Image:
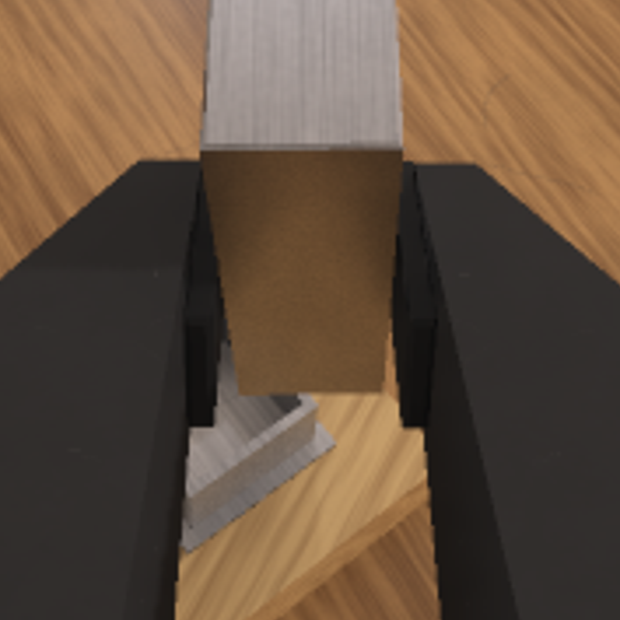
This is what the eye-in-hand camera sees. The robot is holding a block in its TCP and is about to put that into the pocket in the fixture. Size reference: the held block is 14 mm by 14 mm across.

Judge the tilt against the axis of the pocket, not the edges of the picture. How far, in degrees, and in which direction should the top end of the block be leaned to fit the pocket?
4° to the right

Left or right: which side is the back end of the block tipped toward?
Left

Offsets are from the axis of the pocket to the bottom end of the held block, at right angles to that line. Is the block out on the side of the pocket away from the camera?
No

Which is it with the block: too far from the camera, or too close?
Too close to the camera, 4.3 mm.

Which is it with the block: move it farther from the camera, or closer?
Move it farther from the camera, 4.3 mm.

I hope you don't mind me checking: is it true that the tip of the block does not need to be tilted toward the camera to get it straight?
No

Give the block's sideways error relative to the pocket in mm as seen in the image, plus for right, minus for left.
+10.6 mm

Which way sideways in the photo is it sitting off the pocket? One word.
right
